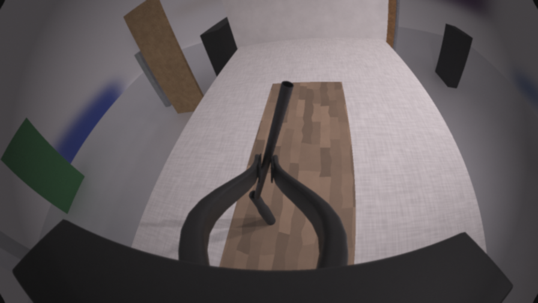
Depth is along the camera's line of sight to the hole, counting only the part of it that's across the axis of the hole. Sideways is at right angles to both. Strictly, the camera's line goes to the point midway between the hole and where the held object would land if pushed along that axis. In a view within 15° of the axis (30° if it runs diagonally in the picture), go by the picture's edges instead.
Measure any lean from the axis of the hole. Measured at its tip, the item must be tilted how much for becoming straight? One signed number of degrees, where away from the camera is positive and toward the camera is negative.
-13°
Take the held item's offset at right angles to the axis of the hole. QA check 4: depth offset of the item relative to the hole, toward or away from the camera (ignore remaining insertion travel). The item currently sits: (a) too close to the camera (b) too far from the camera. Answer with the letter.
a
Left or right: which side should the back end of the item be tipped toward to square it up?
Left
